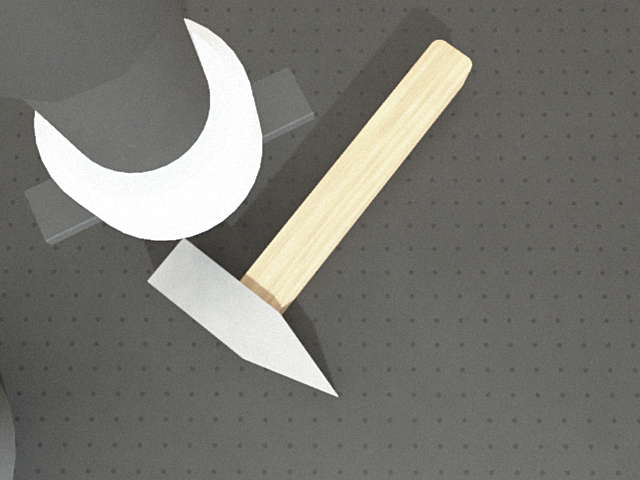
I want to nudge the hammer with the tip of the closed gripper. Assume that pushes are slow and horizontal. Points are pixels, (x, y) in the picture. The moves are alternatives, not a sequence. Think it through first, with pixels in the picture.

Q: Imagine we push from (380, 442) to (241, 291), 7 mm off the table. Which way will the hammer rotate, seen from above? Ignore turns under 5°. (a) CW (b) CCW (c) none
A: Center of mass: (249, 301)
Looking along the push, its line passes 1 mm right of the center of mass.
That leaves almost no lever to turn it.
Answer: c

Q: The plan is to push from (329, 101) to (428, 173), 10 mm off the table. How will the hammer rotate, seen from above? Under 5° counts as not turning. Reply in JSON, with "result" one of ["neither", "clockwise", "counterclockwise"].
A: Center of mass: (249, 301)
Looking along the push, its line passes 100 mm left of the center of mass.
Pushing on the left turns it clockwise.
Answer: {"result": "clockwise"}

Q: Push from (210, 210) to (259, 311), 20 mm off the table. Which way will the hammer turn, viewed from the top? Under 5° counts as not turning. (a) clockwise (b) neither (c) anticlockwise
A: Center of mass: (249, 301)
Looking along the push, its line passes 3 mm left of the center of mass.
That leaves almost no lever to turn it.
Answer: b

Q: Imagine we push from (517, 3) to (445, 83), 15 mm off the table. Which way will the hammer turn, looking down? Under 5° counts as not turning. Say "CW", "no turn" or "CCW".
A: Center of mass: (249, 301)
Looking along the push, its line passes 1 mm left of the center of mass.
That leaves almost no lever to turn it.
Answer: no turn

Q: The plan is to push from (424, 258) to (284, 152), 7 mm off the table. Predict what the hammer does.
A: Center of mass: (249, 301)
Looking along the push, its line passes 66 mm right of the center of mass.
Pushing on the right turns it counterclockwise.
Answer: It slides, and turns counterclockwise by about 40° (seen from above).
